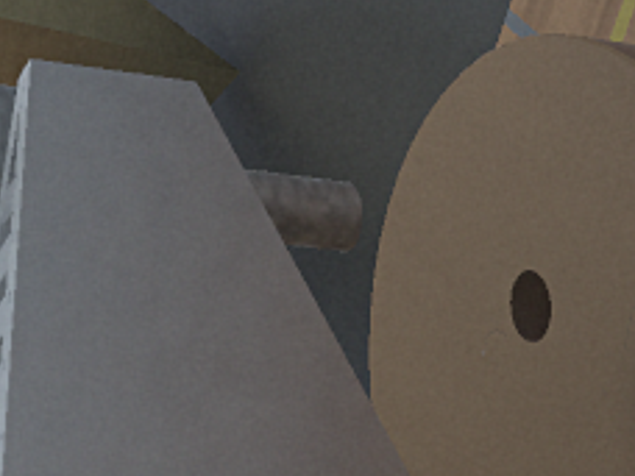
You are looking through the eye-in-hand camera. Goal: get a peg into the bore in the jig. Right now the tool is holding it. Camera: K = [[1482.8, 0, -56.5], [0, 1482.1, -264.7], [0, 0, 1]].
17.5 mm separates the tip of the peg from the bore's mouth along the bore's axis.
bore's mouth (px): (530, 306)
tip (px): (346, 216)
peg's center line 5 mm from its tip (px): (287, 209)
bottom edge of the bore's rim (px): (530, 342)
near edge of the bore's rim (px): (551, 309)
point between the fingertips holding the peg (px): (69, 140)
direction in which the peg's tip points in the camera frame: [0.97, 0.17, 0.18]
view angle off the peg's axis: 63 deg
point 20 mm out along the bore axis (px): (303, 278)
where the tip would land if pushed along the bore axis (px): (544, 242)
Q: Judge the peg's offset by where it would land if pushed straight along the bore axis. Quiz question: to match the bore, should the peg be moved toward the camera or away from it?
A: Away from it
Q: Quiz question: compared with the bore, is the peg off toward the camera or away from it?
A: Toward it
